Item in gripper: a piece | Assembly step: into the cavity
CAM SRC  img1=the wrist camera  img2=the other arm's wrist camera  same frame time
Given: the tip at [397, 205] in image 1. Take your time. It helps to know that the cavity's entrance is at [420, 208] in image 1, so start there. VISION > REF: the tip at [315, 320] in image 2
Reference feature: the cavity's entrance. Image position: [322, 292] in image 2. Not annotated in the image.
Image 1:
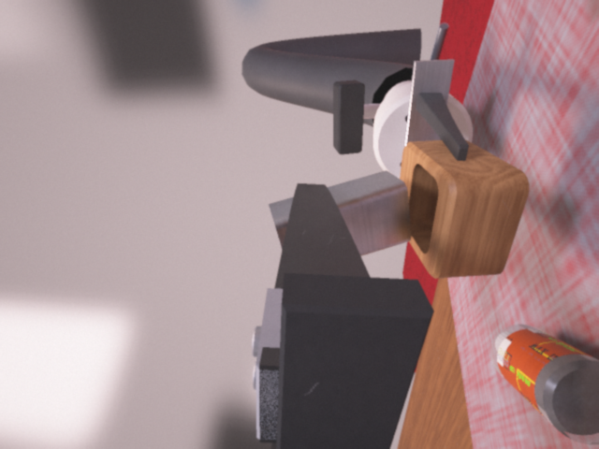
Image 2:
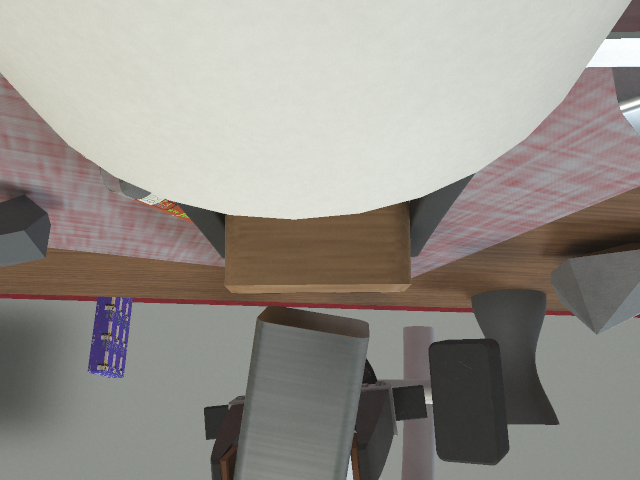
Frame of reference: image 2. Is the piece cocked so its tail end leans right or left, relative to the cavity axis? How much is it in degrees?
Left, 9.2 degrees
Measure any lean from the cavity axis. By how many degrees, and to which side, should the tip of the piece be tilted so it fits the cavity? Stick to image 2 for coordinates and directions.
9.2° to the left
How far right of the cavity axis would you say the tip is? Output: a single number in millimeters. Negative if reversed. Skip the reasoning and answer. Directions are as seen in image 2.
-2.2
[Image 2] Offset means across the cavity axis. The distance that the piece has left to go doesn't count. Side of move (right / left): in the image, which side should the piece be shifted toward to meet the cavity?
Right
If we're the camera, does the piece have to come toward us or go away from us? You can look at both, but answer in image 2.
away from us
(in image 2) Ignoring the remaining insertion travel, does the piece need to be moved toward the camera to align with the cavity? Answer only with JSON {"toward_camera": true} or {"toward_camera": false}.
{"toward_camera": false}
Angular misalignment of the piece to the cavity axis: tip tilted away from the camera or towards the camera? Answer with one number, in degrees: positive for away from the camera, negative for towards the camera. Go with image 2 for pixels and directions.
-9.7
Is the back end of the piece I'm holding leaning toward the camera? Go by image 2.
No.
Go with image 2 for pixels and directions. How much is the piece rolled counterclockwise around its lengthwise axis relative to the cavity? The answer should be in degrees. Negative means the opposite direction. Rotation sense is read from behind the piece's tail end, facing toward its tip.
2.7
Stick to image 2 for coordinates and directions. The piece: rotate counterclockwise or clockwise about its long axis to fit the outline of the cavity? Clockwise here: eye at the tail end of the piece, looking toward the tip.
Clockwise
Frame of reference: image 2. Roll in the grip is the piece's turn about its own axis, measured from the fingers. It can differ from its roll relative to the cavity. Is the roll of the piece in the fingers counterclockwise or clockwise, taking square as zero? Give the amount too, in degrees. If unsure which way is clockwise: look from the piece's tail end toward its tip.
Counterclockwise, 3.0 degrees
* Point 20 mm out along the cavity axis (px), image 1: [376, 211]
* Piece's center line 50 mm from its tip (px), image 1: [297, 235]
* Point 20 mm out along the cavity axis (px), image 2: [323, 360]
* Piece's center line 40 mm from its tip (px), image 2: [294, 455]
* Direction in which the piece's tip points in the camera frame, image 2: [0.15, -0.99, -0.07]
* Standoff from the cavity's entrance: 7.9 mm
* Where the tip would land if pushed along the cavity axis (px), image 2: [315, 292]
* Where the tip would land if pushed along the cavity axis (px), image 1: [413, 204]
